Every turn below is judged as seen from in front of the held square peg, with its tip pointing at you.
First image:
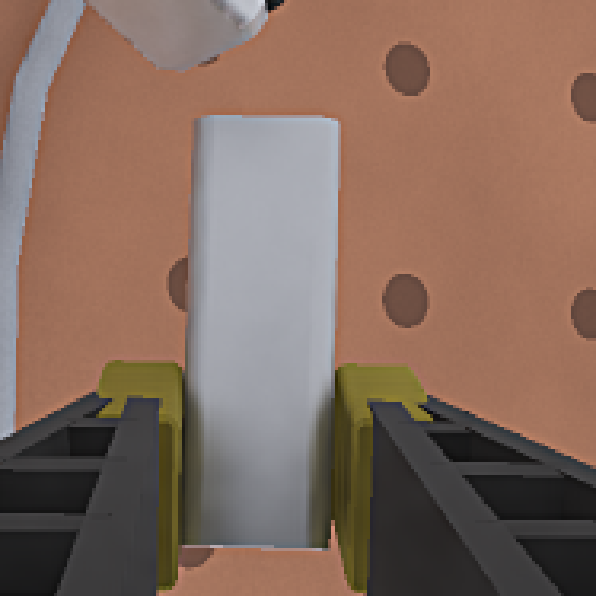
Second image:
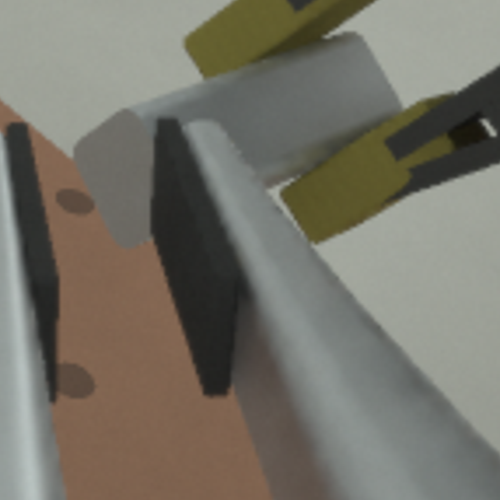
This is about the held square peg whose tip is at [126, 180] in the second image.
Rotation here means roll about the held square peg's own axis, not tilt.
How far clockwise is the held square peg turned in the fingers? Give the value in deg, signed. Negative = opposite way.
5
